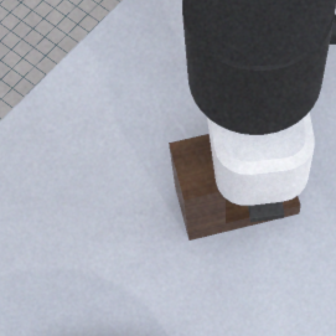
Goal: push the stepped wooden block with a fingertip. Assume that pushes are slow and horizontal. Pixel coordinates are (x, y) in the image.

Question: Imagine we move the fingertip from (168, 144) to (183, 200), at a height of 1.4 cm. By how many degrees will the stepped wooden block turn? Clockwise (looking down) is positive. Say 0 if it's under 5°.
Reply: -45
